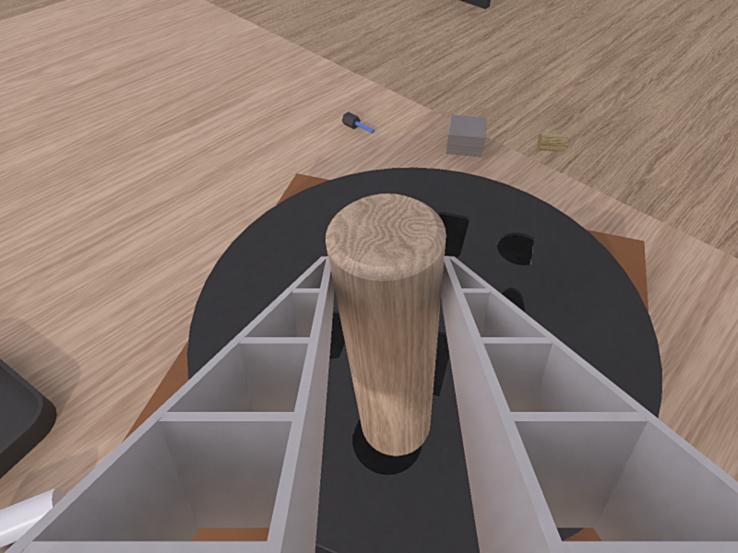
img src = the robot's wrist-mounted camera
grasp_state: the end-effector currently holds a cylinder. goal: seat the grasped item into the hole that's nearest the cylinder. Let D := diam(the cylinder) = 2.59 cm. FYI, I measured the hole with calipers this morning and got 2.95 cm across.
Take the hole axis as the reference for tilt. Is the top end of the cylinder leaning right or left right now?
Left
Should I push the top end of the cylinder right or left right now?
Right
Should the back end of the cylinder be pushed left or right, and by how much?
Right, 3°
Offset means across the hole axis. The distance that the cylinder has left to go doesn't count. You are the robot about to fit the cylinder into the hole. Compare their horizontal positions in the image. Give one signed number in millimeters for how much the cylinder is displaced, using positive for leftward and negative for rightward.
-3 mm
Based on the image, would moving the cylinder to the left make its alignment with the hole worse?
No
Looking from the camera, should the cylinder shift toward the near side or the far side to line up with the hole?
Far side
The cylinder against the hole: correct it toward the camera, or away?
away
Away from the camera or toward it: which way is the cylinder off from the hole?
toward
